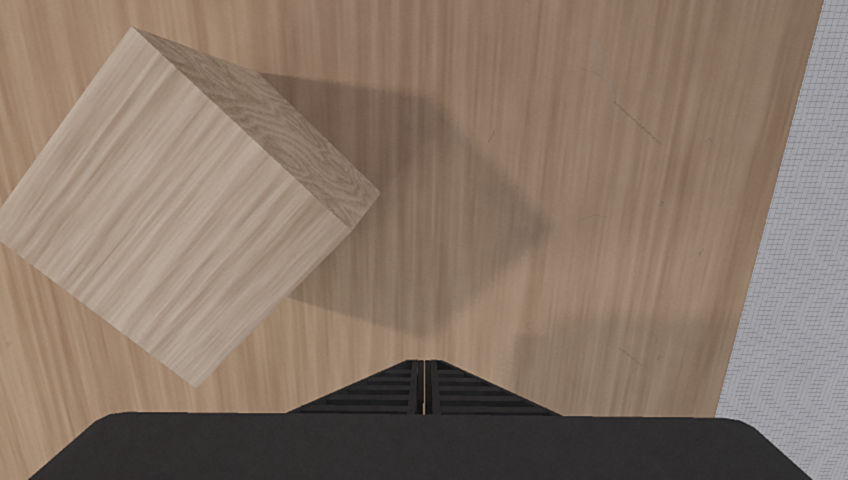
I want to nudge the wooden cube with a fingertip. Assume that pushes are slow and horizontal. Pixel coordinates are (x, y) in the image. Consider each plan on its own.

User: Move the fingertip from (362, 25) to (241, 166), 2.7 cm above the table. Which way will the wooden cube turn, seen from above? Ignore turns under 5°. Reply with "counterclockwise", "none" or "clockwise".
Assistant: counterclockwise

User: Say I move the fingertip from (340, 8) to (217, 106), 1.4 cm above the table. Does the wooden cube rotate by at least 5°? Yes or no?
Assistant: Yes
